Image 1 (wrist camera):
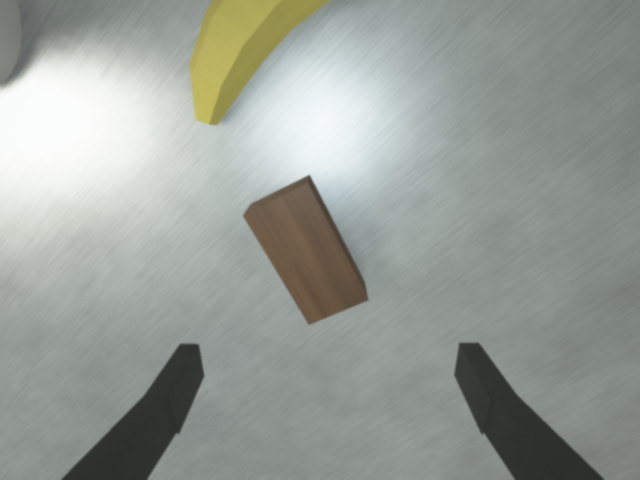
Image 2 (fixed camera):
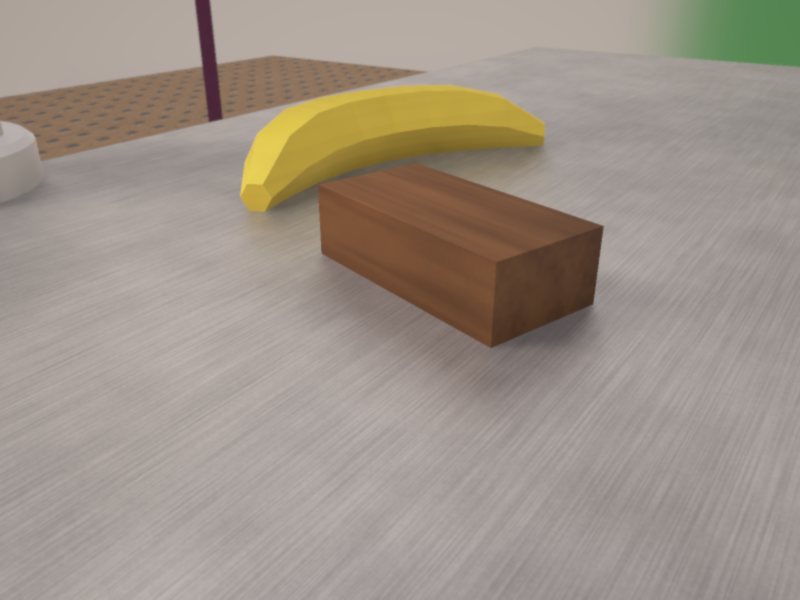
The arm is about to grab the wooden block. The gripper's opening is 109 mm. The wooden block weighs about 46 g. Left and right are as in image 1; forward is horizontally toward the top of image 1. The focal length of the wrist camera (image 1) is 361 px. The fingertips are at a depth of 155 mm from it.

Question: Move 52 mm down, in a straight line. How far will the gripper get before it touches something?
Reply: All the way

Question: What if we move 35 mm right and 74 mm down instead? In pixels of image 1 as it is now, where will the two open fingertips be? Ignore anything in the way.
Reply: [296, 279] and [473, 278]

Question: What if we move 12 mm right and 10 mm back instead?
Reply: [232, 377] and [481, 377]

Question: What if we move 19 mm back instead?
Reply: [207, 394] and [450, 393]

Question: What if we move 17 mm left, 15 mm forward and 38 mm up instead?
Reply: [104, 402] and [447, 401]
